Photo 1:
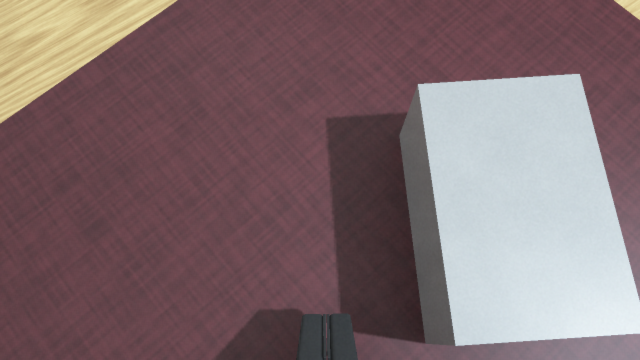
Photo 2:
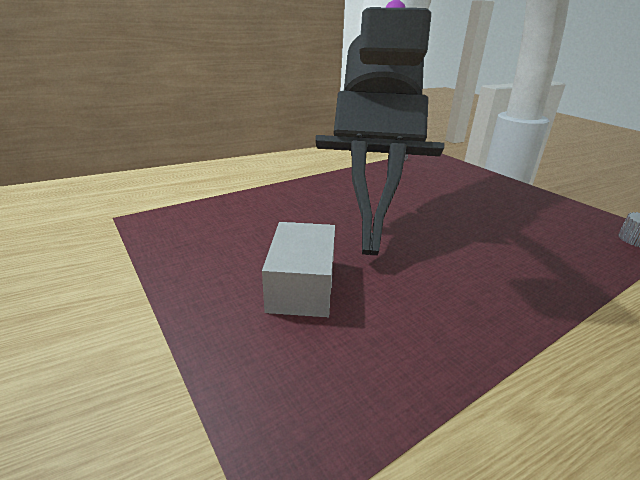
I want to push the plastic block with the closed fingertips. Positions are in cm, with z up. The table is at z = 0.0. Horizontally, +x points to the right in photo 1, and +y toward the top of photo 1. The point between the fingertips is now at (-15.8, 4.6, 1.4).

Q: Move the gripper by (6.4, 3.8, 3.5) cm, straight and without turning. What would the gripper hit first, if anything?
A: The plastic block

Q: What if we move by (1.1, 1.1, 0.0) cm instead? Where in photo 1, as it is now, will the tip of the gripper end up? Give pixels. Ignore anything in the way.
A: (366, 296)

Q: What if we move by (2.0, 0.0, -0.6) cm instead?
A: (396, 337)
